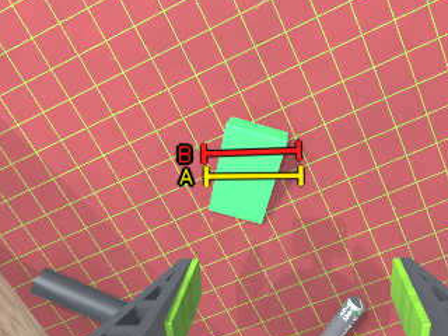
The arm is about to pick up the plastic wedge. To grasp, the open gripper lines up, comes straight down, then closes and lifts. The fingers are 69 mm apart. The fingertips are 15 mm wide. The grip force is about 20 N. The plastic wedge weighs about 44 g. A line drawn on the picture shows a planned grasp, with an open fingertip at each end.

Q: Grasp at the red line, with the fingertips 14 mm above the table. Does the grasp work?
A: Yes
